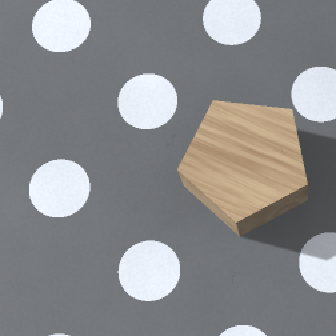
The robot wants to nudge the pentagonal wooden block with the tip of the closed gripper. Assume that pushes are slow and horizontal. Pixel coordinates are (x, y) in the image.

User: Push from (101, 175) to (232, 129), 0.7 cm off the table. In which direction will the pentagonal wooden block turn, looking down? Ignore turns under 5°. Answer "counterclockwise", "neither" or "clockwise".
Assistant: clockwise
